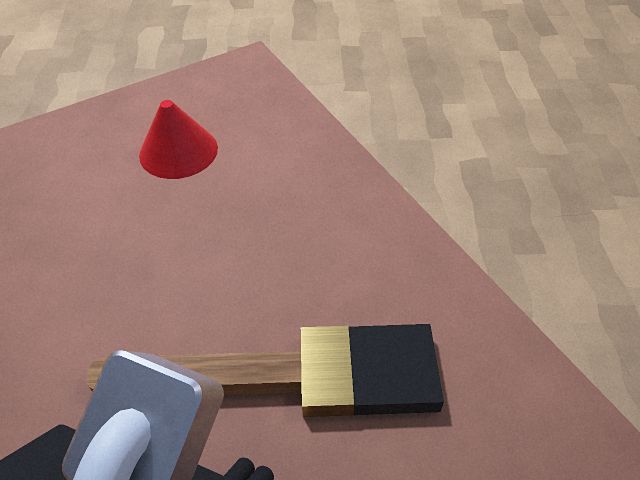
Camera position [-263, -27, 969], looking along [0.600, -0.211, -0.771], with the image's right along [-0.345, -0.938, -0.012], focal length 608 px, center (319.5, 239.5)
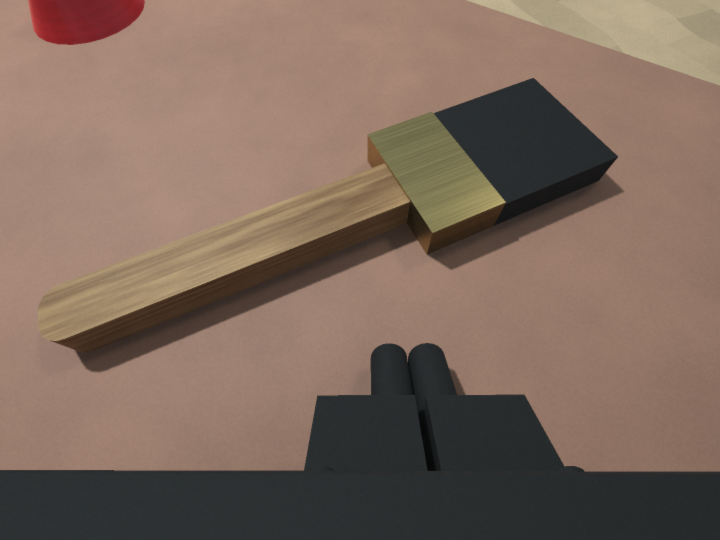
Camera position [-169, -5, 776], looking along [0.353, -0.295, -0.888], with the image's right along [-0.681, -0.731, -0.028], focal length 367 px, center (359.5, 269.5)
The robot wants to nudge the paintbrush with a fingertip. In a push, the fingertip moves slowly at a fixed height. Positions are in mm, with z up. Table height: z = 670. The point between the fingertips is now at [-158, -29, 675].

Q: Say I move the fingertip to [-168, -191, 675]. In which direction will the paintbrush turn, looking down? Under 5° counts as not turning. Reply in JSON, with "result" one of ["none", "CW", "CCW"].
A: {"result": "none"}
